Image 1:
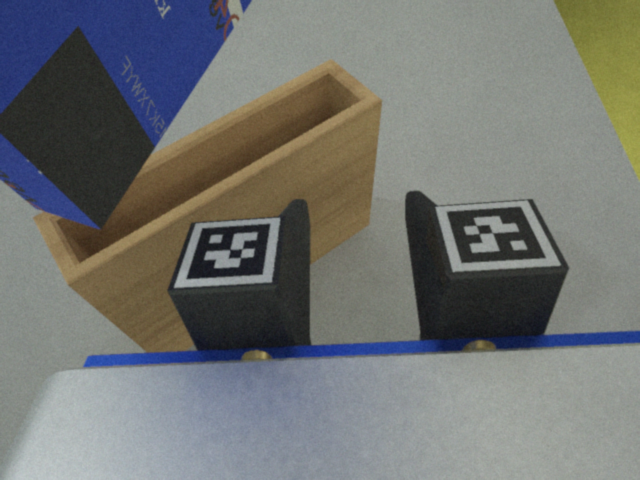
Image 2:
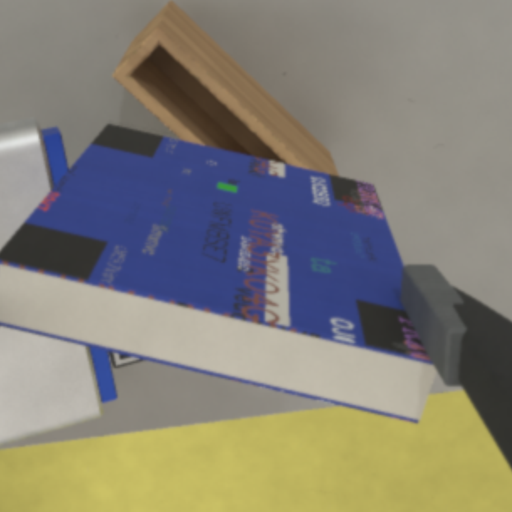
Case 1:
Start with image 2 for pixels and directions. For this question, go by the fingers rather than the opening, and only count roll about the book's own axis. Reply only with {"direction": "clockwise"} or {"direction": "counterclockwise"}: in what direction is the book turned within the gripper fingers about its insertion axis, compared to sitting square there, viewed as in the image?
{"direction": "clockwise"}
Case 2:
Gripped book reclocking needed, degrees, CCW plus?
+12°
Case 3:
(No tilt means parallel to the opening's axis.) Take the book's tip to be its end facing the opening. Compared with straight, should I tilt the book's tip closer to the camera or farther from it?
Closer to the camera.
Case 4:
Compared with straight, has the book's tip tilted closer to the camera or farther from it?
Farther from the camera.
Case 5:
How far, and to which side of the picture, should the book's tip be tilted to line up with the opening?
3° to the left
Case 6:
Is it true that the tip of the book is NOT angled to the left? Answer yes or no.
yes
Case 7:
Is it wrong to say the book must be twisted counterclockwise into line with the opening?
Yes
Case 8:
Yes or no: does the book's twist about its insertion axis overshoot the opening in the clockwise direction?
No
